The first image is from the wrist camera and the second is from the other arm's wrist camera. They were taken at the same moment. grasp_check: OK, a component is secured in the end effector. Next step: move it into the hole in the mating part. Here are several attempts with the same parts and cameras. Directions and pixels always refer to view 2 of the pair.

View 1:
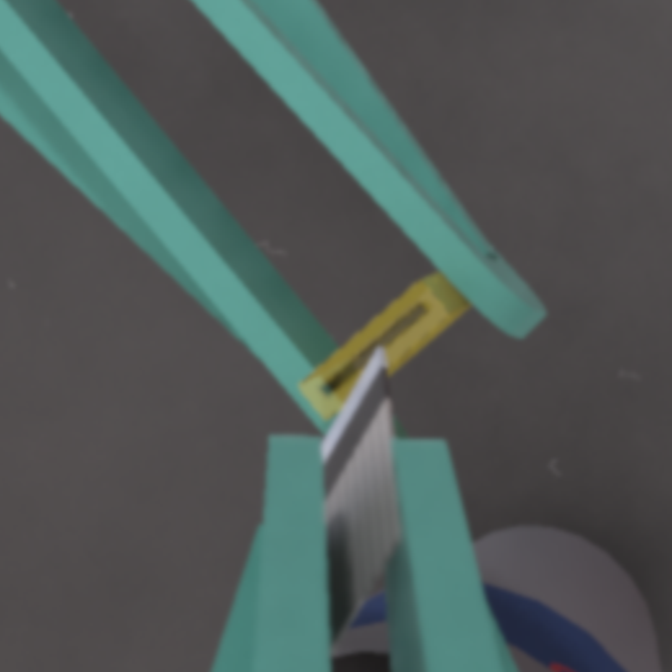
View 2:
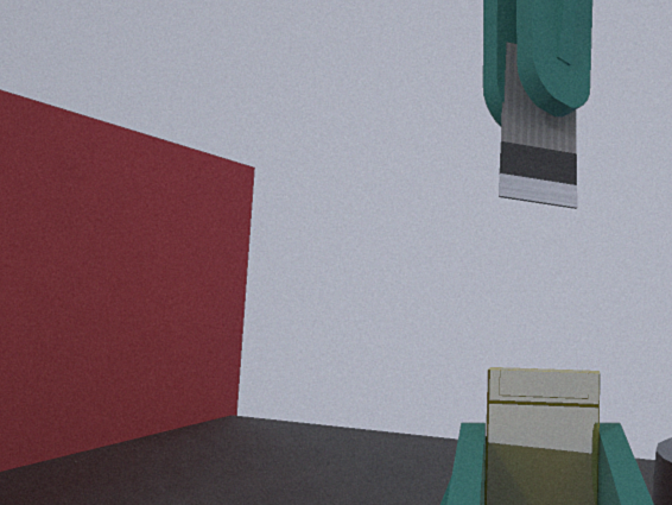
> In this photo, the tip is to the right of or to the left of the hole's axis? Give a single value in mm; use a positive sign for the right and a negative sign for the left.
-1.5

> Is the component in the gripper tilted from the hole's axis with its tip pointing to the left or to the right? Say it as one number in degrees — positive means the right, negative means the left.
+1

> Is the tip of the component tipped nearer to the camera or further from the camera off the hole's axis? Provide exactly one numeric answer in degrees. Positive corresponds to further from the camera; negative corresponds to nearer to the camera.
-21

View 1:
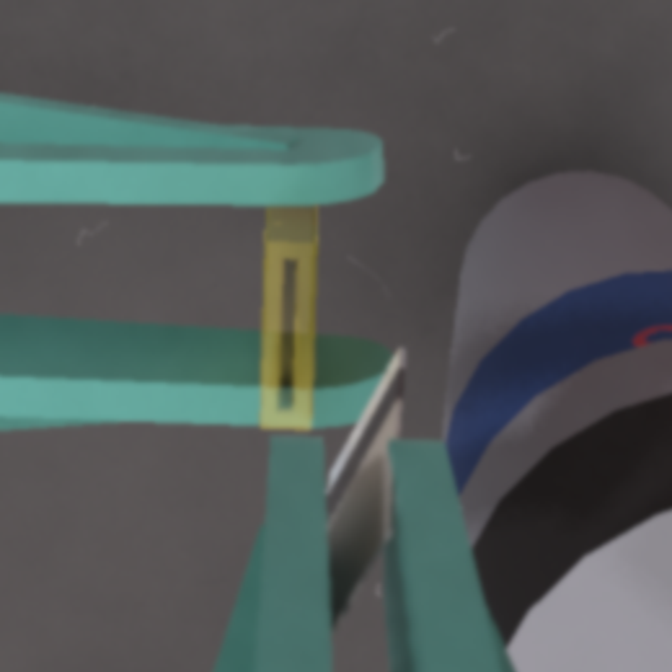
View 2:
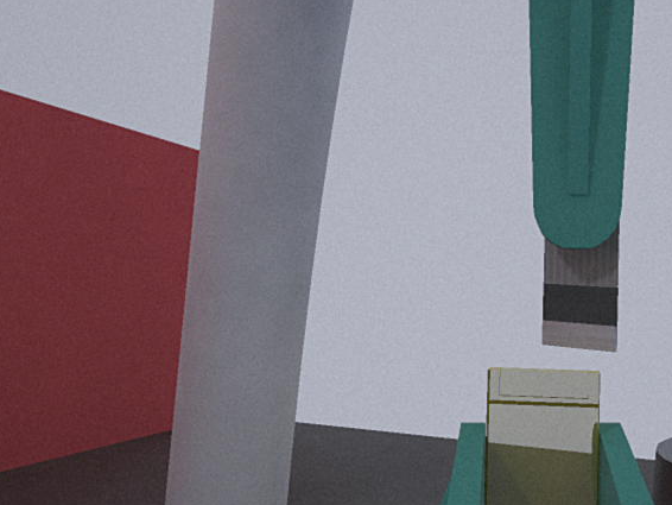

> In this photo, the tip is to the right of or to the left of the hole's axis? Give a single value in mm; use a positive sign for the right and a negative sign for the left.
+5.2

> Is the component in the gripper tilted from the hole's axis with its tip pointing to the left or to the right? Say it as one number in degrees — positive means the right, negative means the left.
0

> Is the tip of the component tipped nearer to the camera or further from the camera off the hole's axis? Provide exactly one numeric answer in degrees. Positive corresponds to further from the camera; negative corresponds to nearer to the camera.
+5

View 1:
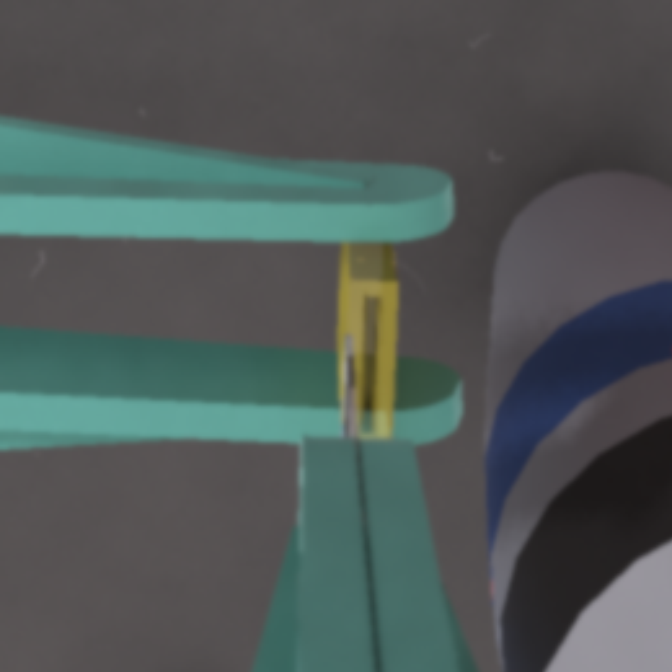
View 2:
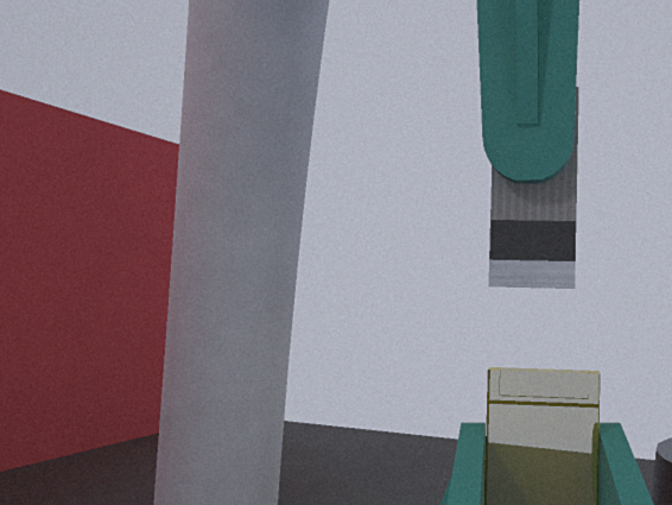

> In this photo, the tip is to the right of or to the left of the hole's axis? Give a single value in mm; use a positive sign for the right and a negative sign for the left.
-2.1

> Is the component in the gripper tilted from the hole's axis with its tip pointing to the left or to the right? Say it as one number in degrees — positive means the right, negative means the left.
0

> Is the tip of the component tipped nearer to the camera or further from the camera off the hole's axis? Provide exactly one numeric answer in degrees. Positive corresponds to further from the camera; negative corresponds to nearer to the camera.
0

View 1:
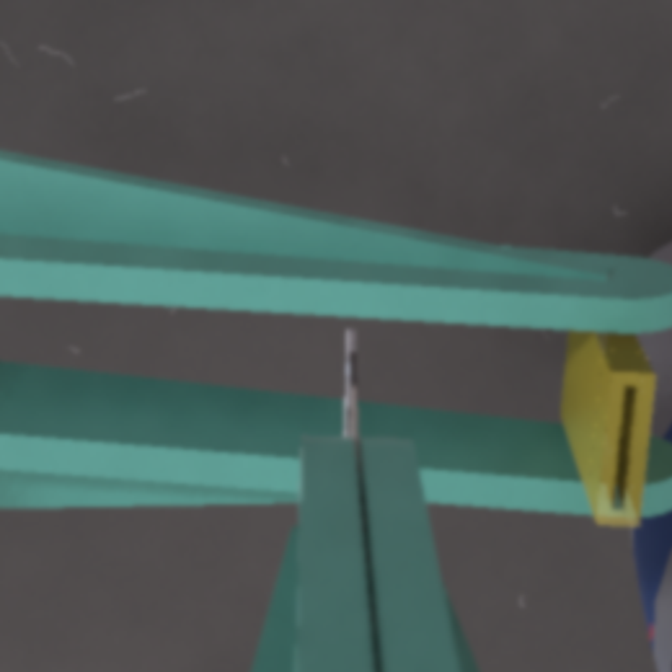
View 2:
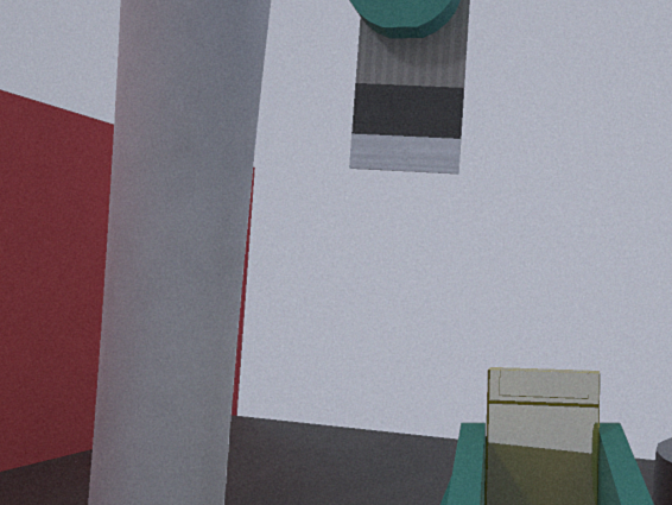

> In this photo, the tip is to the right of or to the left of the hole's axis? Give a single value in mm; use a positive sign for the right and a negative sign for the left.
-19.0

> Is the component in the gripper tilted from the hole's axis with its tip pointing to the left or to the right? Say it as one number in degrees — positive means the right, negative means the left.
-2

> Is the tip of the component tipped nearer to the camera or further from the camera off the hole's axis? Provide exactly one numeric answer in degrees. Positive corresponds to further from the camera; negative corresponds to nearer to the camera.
+1

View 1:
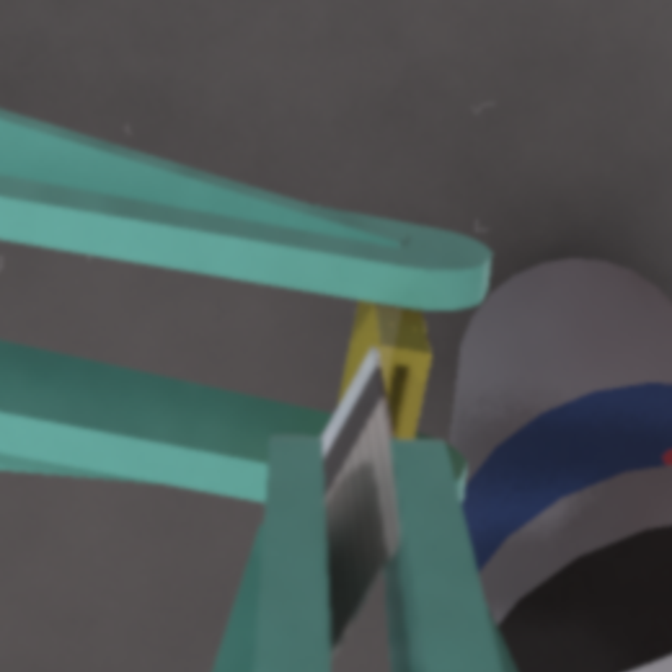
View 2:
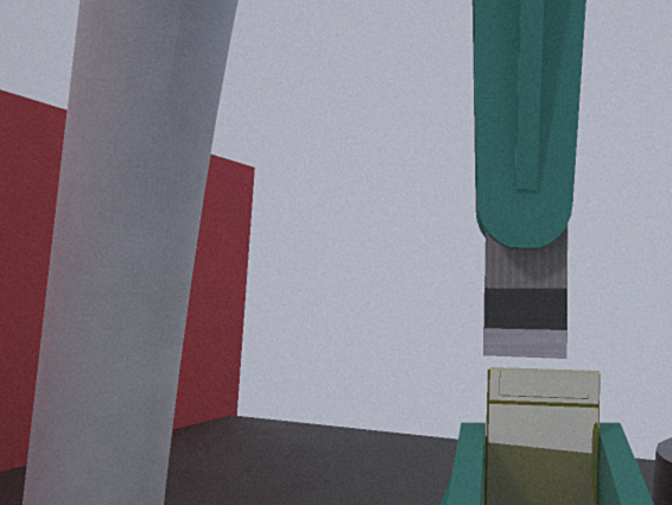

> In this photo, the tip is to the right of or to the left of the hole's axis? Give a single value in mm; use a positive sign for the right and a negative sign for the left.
-3.0

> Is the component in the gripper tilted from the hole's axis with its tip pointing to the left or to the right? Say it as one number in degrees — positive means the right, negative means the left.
+1

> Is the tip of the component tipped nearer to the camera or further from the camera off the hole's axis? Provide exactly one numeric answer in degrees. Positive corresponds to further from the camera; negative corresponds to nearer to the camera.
-1
